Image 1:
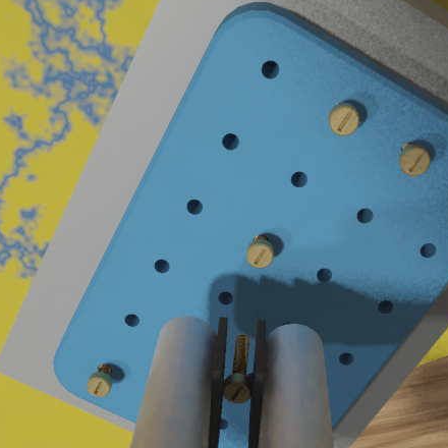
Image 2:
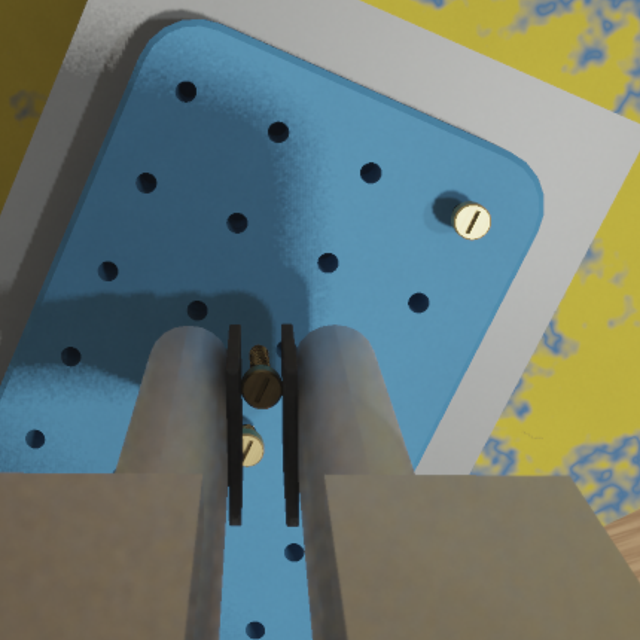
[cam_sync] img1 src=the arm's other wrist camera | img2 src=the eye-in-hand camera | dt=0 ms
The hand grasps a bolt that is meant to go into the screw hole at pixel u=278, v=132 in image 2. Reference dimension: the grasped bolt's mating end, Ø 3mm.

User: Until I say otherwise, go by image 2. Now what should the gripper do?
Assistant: Shift the bolt 2.7 mm right and 33.0 mm up in the image. Then push it straight in.
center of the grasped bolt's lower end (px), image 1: (242,339)
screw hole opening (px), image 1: (221,424)
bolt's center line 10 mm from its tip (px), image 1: (240,366)
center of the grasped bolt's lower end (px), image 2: (258,353)
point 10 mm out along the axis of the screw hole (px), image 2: (280,138)
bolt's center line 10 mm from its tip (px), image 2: (260,371)
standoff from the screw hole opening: 12.0 mm
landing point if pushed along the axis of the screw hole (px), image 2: (258,332)
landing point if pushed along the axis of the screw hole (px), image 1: (245,311)
